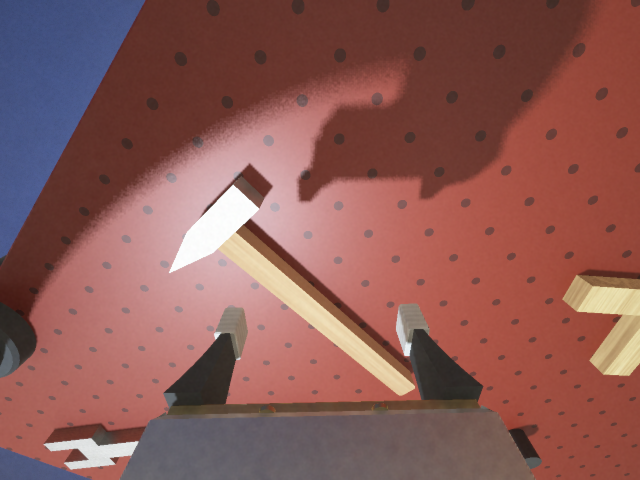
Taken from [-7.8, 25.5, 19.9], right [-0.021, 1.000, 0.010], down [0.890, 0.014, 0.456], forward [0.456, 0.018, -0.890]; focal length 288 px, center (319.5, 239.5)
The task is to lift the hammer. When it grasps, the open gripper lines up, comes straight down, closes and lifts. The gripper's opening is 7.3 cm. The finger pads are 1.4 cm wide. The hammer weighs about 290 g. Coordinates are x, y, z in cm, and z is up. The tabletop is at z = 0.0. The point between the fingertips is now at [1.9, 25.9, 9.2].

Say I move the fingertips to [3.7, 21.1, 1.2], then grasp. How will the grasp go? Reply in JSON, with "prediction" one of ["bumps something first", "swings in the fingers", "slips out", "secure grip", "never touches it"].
{"prediction": "bumps something first"}
